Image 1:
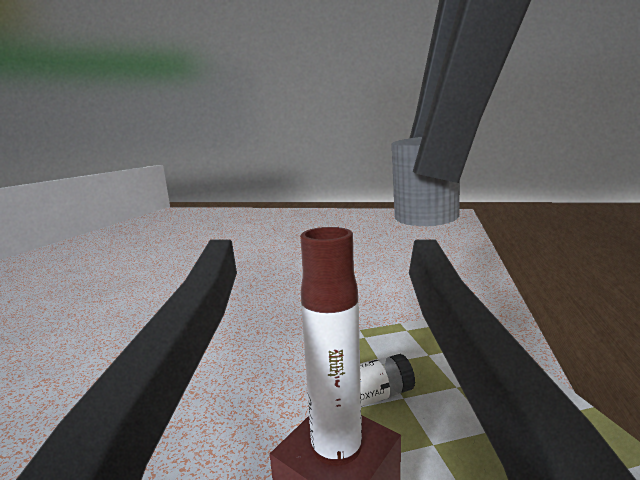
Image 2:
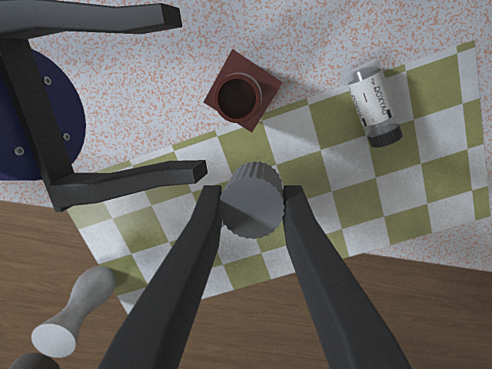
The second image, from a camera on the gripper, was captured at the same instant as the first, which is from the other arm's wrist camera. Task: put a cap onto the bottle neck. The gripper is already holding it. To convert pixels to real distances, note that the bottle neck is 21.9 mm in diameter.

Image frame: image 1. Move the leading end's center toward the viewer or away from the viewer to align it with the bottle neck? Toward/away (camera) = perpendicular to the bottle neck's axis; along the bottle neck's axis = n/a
Toward

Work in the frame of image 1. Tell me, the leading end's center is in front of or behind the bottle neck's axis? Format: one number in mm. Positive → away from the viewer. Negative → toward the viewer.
10

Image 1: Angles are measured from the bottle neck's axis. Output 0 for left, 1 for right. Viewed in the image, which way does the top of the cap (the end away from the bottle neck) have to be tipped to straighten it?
1

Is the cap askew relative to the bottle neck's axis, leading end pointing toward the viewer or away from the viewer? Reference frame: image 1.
Away

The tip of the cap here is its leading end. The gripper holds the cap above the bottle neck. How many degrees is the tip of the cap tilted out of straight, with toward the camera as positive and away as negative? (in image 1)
-5°

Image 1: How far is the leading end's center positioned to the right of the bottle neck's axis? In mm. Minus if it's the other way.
41
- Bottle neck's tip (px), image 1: (326, 233)
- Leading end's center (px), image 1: (426, 216)
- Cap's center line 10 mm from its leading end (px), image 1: (425, 192)
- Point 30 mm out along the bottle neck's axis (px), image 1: (322, 159)
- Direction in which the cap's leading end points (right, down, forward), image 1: [0.11, 0.93, 0.35]
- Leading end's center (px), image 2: (255, 187)
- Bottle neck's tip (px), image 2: (237, 99)
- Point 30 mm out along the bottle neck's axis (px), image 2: (233, 103)
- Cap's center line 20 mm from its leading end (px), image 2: (253, 200)
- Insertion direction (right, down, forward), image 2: [0.00, -0.32, 0.95]
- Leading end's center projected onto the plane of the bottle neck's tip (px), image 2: (255, 184)
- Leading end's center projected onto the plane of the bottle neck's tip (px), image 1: (425, 225)

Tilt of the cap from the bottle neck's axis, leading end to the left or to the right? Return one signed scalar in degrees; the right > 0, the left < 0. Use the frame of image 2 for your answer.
4

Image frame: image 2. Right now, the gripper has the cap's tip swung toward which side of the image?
Right

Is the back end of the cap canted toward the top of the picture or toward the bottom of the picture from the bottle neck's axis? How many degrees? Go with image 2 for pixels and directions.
Up, 3°

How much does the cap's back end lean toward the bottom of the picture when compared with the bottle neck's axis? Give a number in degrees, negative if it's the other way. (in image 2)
-3
